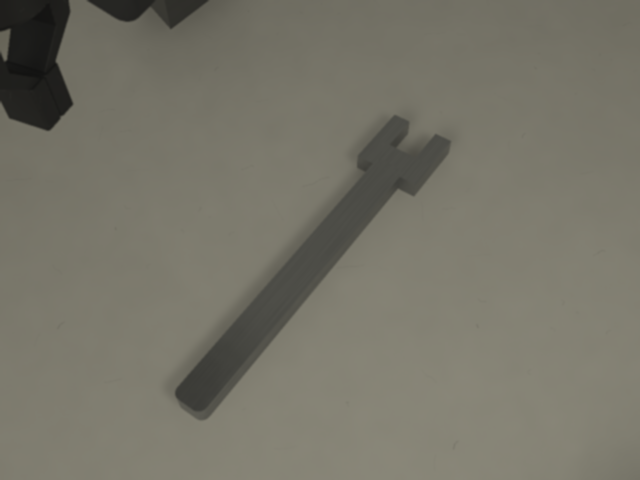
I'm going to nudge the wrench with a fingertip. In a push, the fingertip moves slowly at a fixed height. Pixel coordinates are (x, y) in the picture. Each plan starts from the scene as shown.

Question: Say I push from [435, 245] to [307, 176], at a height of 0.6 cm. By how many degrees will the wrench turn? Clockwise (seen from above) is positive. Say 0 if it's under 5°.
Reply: -27

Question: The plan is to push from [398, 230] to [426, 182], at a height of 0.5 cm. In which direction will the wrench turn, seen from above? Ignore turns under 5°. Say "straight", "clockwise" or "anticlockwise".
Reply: straight

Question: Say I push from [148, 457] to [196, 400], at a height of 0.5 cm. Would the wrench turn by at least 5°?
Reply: No.

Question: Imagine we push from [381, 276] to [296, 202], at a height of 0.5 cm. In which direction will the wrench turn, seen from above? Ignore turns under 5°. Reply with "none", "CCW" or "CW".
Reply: CCW

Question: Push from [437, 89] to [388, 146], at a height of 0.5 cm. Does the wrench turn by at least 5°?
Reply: No.

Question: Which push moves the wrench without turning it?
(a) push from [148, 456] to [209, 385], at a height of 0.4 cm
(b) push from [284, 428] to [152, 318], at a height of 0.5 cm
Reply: (a)
